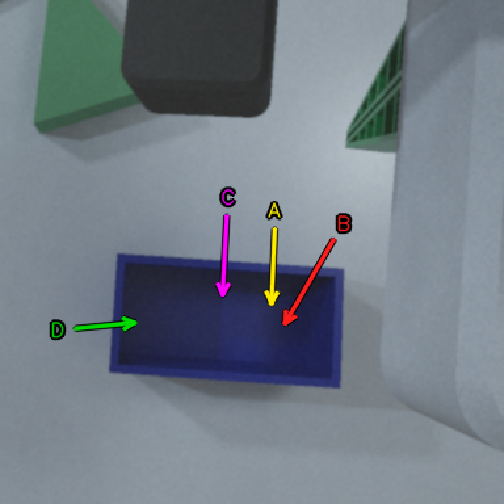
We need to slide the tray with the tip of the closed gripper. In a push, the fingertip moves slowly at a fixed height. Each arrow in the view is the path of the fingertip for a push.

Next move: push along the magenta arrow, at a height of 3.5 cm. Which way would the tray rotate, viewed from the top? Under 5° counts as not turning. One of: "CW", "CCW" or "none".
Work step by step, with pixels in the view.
The push goes from [226, 216] to [222, 294].
In the view, it goes mostly down.
The center of mass is at [218, 316].
The push's line passes through the center of mass.
Pushing down, through the center of mass, slides it with almost no turn.
Answer: none
